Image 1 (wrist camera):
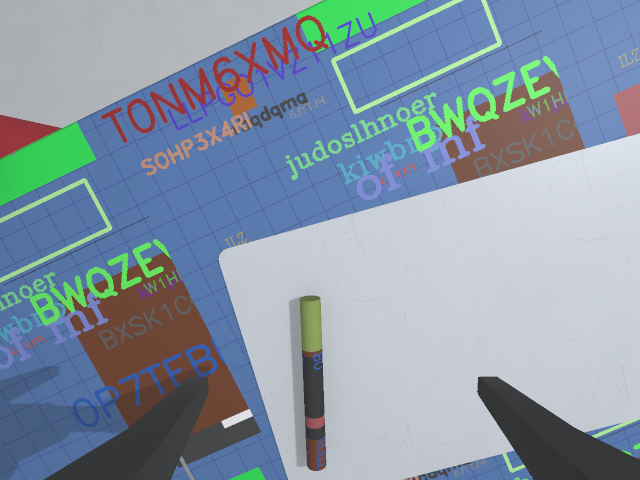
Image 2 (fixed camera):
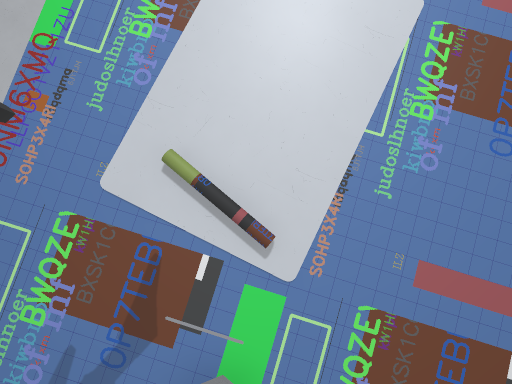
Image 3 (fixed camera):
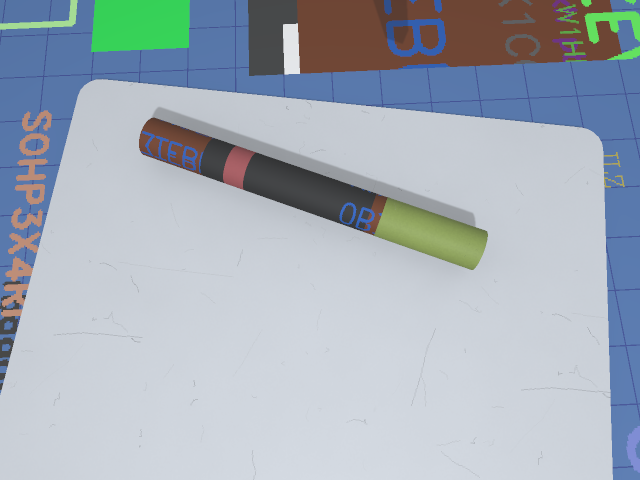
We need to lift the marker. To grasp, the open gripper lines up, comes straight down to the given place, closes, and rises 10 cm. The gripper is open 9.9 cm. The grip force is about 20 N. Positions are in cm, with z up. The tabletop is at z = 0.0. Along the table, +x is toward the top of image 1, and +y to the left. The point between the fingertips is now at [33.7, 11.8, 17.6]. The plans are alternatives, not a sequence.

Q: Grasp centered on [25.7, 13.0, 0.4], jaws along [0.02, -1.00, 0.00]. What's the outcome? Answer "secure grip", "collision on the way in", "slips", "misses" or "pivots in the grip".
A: secure grip

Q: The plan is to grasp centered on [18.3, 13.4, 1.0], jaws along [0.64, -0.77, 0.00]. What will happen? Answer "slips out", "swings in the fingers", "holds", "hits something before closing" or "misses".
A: slips out

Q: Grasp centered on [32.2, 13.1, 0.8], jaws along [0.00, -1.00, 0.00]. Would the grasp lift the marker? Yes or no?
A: Yes

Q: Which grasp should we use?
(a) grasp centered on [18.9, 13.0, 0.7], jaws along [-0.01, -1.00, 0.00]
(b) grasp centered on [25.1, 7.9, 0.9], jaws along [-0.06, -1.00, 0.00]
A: (a)

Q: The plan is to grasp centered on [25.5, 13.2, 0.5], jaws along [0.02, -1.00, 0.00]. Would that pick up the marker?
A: Yes.

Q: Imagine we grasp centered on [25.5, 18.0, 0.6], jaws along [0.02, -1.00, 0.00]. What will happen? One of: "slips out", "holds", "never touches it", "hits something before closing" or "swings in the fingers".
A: hits something before closing

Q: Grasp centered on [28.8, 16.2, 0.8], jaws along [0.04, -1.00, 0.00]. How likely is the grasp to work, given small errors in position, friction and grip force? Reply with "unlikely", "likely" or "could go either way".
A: could go either way

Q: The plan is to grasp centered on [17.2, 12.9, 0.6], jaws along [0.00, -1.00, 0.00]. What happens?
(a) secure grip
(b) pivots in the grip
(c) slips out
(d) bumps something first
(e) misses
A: e
